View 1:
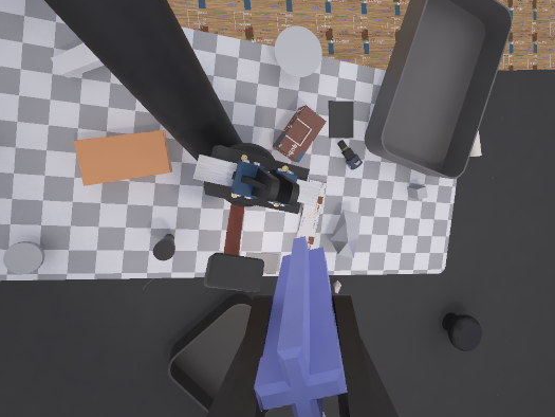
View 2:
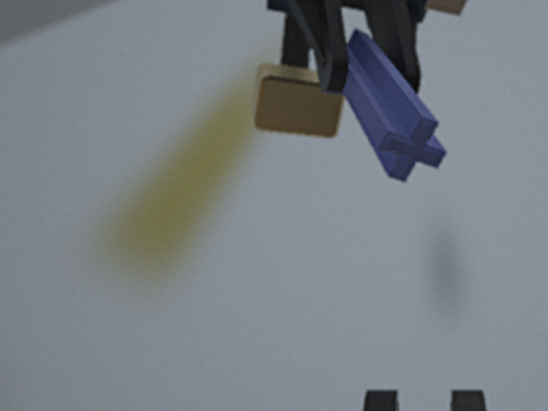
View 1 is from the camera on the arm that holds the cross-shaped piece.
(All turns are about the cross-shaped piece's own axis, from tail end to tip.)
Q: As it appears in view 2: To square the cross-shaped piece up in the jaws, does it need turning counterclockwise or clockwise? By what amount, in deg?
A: 14° counterclockwise
